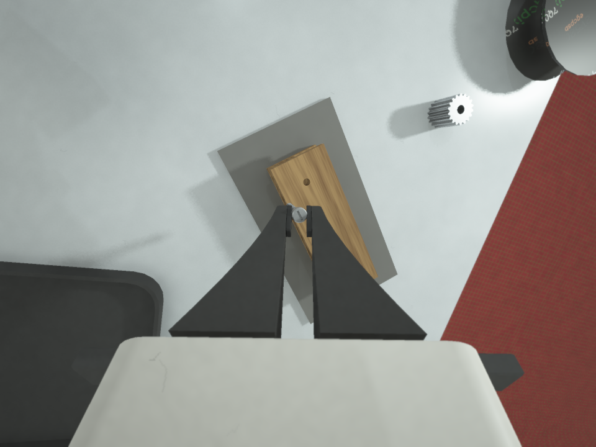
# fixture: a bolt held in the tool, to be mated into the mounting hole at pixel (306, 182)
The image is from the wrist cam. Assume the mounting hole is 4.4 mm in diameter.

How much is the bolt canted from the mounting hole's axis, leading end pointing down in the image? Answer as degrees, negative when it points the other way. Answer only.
0
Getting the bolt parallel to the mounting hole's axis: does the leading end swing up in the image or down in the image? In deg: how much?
0 deg
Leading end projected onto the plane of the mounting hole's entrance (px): (285, 203)
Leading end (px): (289, 206)
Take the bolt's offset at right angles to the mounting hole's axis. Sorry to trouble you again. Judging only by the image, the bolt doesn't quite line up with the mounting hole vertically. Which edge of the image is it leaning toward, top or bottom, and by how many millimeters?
Bottom, 12.6 mm
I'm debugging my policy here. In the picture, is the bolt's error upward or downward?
Downward
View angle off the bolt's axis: 15 deg
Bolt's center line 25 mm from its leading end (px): (299, 214)
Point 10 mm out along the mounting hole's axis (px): (311, 183)
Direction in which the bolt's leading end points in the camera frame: [-0.23, -0.23, 0.95]
